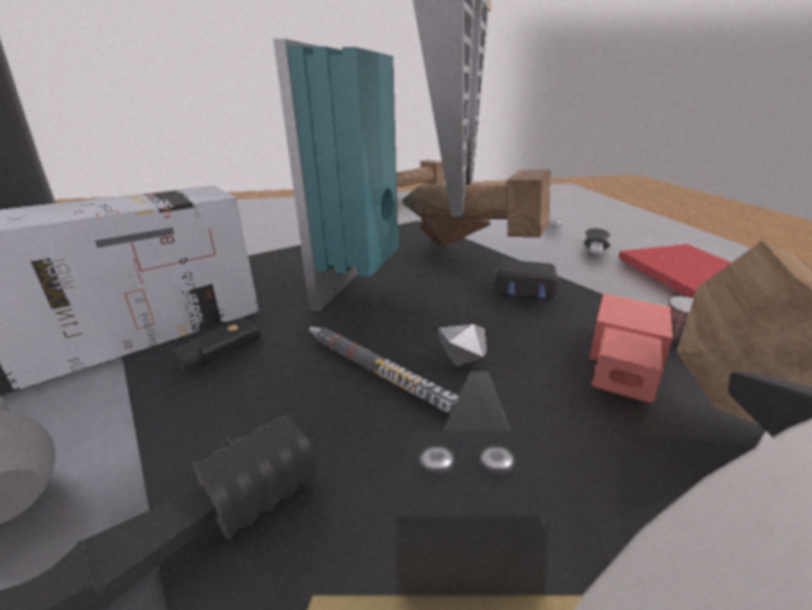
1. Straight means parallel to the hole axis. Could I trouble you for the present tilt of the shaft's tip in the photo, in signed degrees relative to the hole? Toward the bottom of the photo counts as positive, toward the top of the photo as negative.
+3.6°

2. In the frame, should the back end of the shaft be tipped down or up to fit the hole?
down

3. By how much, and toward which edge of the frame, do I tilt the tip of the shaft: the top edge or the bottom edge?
3.6° toward the top edge

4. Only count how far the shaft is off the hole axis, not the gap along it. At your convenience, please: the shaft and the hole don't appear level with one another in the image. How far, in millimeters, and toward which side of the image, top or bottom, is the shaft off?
Toward the top, 3 mm

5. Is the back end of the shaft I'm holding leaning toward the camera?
Yes.

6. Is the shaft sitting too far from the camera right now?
Yes
